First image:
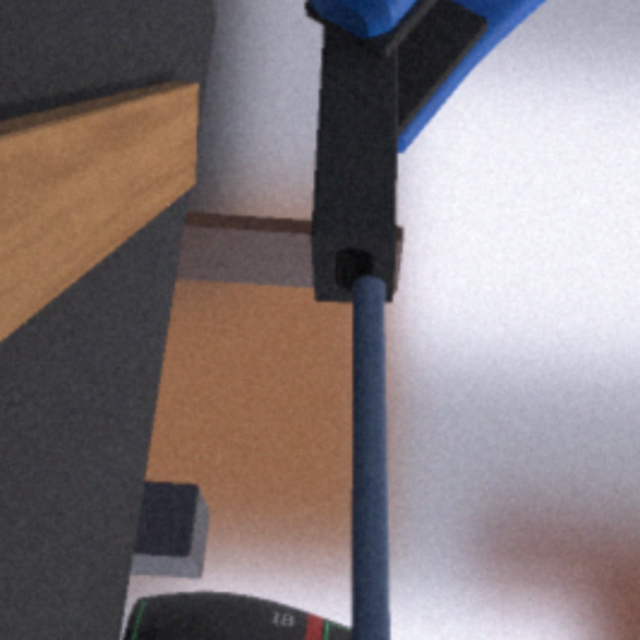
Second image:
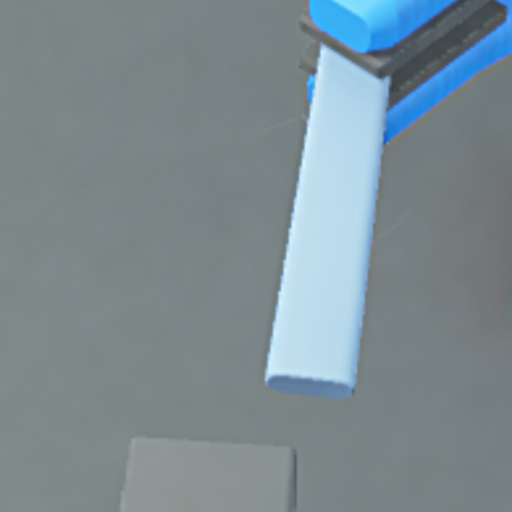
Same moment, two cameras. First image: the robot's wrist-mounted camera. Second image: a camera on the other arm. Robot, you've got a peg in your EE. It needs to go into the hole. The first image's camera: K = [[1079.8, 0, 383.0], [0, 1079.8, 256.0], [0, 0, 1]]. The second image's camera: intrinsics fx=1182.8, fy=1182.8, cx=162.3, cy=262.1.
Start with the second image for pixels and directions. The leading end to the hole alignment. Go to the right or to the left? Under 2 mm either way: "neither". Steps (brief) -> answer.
Leading end at [309, 387], hole at [215, 469]
Gap along the axis ≈ 7.5 mm
Pushed straight in, it lands at [304, 465]
Its miss has a component of 88.2 px to the right
Scale that way ≈ 12.49 px/mm
Offset = 88.2 / 12.49 = 7.1 mm
Final answer: left

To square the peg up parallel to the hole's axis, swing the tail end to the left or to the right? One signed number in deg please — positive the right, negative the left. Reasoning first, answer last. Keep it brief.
Leading end at [309, 387]
30 mm back along its center line: [345, 131]
If it were straight, that would be at [324, 135]
The difference has a component of 20.2 px to the right
At about 10.18 px/mm, that's 20.2 / 10.18 = 2.0 mm
Its tail end leans asin(2.0 / 30) = 4° that way, so its leading end points to the left
Final answer: -4

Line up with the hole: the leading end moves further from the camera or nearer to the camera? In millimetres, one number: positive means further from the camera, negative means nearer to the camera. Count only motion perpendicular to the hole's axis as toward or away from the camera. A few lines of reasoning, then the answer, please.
The second image: leading end at [309, 387], hole at [215, 469]
The first image: leading end at [368, 297], hole at [353, 271]
Let g be the gap along the axis, d the offset away from the second image's camera, and s the offset to the right in the second image
s ≈ 7.1 mm
In the second image it looks 7.7 mm out along the axis: 0.87 g - 0.49 d + 0.02 s = 7.7
In the first image it looks 1.5 mm across the axis (right is positive): -1.0 d - 0.09 s = 1.5
Solving: g = 7.5 mm, d = -2.1 mm
Final answer: 2.1

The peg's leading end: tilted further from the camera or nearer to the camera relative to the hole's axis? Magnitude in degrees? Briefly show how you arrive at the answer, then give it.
Leading end at [309, 387]
30 mm back along its center line: [345, 131]
If it were straight, that would be at [324, 135]
The difference has a component of 6.4 px nearer to the camera
At about 7.34 px/mm, that's 6.4 / 7.34 = 0.9 mm
Its tail end leans asin(0.9 / 30) = 2° that way, so its leading end points further from the camera
Final answer: further, 2 degrees
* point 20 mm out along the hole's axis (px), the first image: [348, 450]
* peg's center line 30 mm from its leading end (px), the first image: [370, 611]
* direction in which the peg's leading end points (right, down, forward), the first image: [-0.01, -0.80, 0.60]
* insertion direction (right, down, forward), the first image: [0.01, -0.84, 0.54]
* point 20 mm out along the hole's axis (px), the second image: [237, 279]
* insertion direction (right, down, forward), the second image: [-0.13, 0.77, -0.63]
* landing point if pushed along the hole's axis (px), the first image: [370, 233]

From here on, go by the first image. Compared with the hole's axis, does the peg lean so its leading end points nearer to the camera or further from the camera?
further
